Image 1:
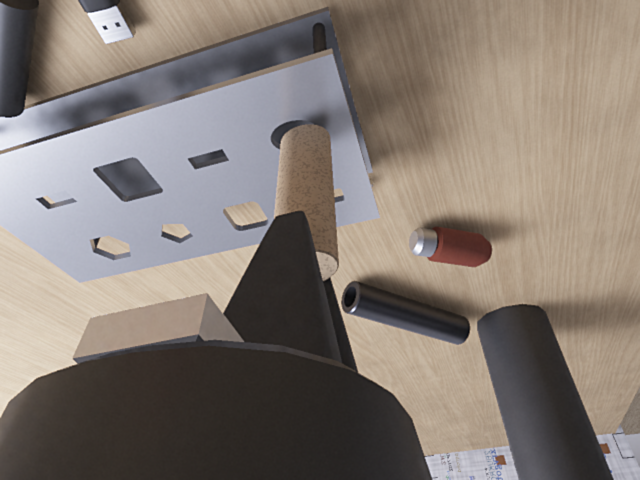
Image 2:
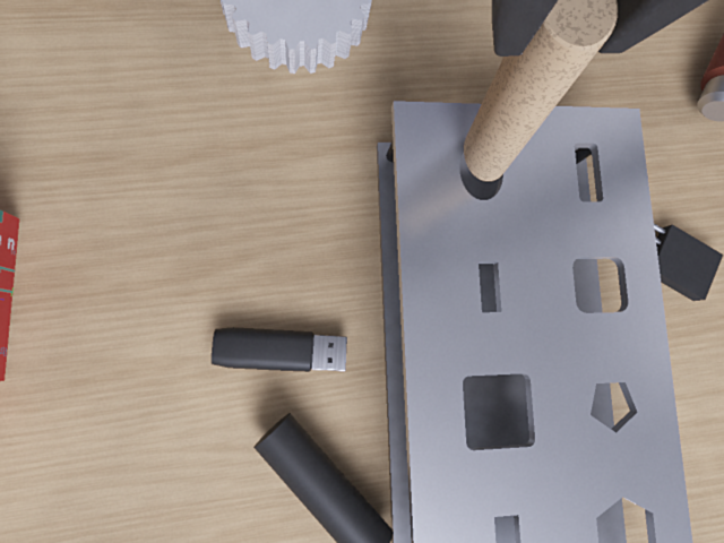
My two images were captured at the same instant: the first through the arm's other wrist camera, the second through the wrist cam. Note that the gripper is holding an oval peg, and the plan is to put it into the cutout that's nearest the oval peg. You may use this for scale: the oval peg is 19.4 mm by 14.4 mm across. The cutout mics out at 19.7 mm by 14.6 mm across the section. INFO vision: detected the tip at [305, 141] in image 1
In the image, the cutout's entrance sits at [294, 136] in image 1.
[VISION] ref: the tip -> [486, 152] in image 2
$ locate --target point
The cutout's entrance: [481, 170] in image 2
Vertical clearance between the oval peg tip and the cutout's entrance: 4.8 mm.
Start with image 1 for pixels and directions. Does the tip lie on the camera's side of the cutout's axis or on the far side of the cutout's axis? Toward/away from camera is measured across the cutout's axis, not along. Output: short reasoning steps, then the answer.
Image 1: tip at [305, 141], cutout at [294, 136]
Image 2: tip at [486, 152], cutout at [481, 170]
Let g be the gap along the axis, d the offset away from image 1's camera, and s the offset to the right in image 1
s ≈ 4.1 mm
In image 1 it looks 1.8 mm out along the axis: 0.61 g + 0.79 d - 0.02 s = 1.8
In image 2 it looks -3.2 mm across the axis (down is positive): 0.87 d - 0.49 s = -3.2
Solving: g = 4.9 mm, d = -1.4 mm
Answer: camera's side
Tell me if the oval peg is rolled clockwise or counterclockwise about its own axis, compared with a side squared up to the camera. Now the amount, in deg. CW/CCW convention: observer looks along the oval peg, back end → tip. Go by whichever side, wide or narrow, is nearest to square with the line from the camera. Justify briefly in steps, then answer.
Across its tip, its midline runs from [283, 147] to [328, 135]
Square to the camera, that would run from [281, 140] to [329, 141]
So it's rolled about 18° counterclockwise
Answer: counterclockwise, 18 deg
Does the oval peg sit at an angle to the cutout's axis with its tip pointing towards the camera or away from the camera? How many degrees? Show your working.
If it were straight, the oval peg would be seen about 38° from end-on
It's seen about 31° from end-on
Its back end leans 38 - 31 = 7° towards the camera, so its tip points away from the camera
Answer: away, 7 deg
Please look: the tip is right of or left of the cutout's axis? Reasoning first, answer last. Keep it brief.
Tip at [305, 141], cutout at [294, 136]
Gap along the axis ≈ 4.8 mm
Pushed straight in, it lands at [305, 133]
Its miss has a component of 10.6 px right
Scale that way ≈ 2.56 px/mm
Offset = 10.6 / 2.56 = 4.1 mm
Answer: right
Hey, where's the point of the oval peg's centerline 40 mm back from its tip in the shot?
[304, 207]
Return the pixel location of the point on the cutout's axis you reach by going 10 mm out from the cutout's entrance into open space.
[294, 153]
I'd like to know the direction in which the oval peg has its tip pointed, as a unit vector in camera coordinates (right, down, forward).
[-0.02, -0.69, 0.72]
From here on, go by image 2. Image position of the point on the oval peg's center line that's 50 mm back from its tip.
[545, 55]
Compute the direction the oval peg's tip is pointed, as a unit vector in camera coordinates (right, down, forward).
[0.00, 0.17, 0.99]
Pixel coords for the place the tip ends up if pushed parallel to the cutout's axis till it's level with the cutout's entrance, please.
[480, 157]
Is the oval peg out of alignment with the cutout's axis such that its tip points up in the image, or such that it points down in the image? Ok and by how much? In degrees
down, 1 deg
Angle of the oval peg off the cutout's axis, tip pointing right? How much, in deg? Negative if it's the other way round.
7
